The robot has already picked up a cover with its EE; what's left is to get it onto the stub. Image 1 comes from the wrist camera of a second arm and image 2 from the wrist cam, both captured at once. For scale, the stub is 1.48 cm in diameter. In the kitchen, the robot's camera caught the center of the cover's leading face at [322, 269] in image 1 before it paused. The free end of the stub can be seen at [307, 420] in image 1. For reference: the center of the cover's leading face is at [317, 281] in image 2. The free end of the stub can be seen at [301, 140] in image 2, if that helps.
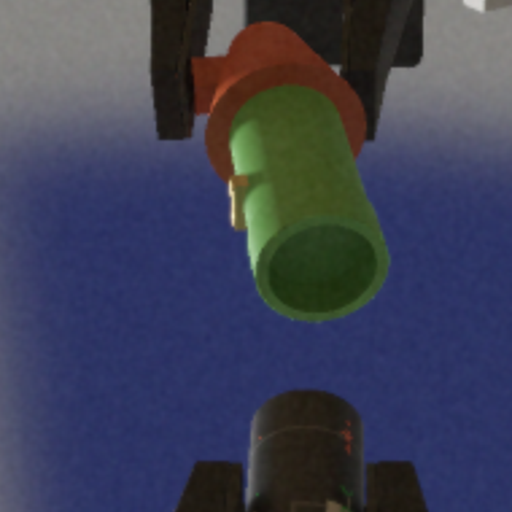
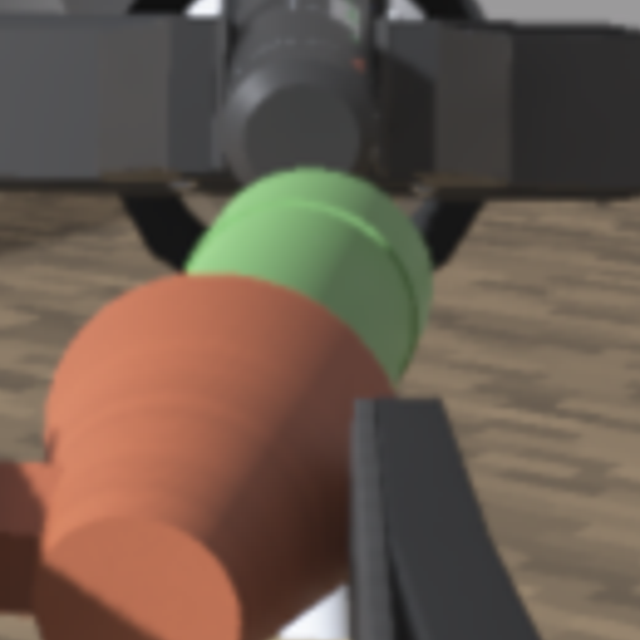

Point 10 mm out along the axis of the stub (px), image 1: [309, 370]
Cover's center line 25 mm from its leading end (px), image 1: [296, 174]
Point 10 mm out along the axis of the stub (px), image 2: [300, 171]
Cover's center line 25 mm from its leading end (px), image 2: [259, 387]
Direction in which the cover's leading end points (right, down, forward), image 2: [0.20, -0.36, 0.91]
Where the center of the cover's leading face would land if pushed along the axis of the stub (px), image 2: [318, 187]
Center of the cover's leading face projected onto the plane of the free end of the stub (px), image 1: [319, 394]

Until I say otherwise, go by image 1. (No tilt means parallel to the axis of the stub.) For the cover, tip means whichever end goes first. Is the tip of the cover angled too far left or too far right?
Too far right

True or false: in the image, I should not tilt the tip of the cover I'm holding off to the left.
False

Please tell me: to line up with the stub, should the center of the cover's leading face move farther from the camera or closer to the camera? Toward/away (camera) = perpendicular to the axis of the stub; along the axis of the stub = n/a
Farther

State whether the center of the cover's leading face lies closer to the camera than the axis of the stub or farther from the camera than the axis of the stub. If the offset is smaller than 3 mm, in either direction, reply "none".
Closer
